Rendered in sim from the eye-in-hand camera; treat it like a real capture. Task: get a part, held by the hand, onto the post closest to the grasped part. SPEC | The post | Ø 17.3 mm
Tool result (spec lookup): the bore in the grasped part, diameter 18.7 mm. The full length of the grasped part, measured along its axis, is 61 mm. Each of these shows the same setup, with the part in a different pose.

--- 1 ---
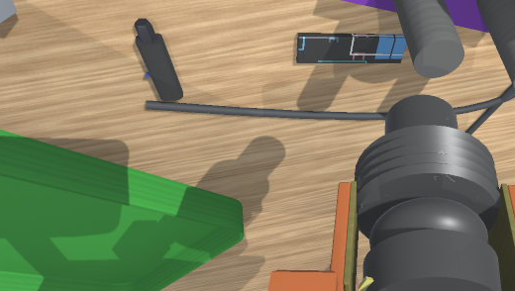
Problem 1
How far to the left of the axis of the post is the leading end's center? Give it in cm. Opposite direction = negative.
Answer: 1.16
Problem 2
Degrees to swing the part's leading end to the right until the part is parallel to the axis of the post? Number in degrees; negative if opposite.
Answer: -8
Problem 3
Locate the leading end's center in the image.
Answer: [420, 122]
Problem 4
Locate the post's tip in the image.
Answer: [439, 59]

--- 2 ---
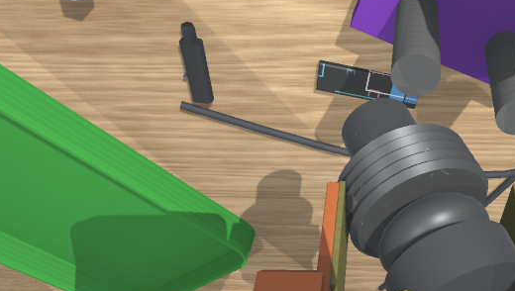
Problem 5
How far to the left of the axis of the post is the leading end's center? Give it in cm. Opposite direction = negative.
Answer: 1.17
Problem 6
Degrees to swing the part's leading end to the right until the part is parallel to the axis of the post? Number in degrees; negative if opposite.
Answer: 23
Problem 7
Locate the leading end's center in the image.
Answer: [376, 126]
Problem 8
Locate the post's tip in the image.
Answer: [415, 76]

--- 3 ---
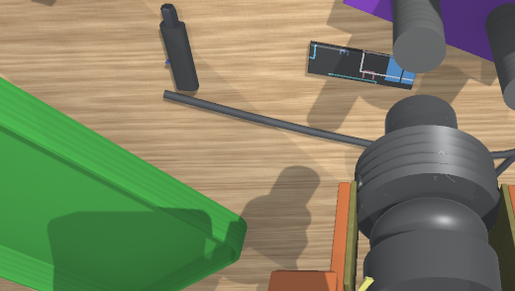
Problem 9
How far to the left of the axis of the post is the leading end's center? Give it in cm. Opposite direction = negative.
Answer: 0.12
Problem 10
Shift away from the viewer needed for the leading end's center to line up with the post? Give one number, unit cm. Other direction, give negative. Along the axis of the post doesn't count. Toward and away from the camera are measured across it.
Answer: -1.01
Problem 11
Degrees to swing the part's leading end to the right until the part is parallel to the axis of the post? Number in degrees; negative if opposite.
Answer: 0
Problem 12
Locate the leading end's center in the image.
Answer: [420, 122]
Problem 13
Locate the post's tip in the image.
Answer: [419, 51]

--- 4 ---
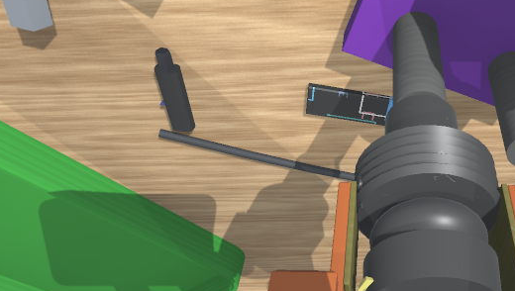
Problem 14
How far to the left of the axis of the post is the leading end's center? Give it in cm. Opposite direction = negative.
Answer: 0.00
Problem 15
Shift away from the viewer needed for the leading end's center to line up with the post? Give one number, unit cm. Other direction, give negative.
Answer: 0.00
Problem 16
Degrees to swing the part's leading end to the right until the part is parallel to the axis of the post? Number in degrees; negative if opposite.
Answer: 0
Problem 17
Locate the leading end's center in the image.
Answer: [420, 122]
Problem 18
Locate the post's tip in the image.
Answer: [420, 113]

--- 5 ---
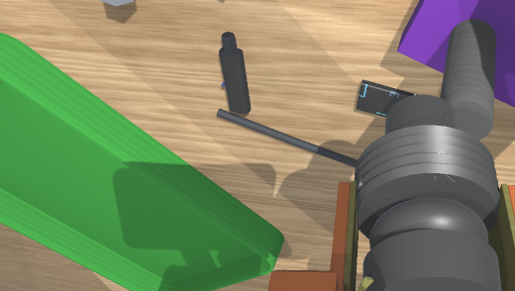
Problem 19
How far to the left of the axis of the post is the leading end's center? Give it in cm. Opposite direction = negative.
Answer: 1.33
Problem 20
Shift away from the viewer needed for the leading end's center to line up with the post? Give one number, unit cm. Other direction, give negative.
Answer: 0.04
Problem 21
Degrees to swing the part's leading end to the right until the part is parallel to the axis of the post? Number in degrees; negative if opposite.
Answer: 10
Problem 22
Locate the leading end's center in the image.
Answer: [420, 122]
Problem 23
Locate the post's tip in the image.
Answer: [464, 122]

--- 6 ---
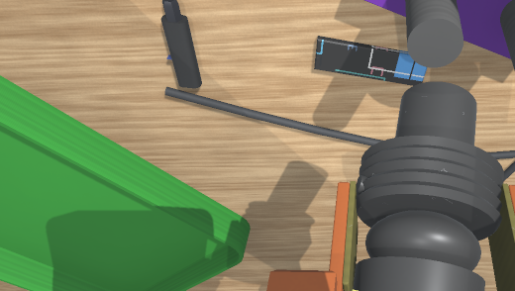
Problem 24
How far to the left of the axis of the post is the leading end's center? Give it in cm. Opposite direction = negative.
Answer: 0.10
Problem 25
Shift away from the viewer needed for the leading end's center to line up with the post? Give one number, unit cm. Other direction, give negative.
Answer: -0.73
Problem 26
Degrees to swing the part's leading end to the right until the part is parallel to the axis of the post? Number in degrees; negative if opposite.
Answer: -10
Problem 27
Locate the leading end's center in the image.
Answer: [438, 104]
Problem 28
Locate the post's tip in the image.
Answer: [435, 44]
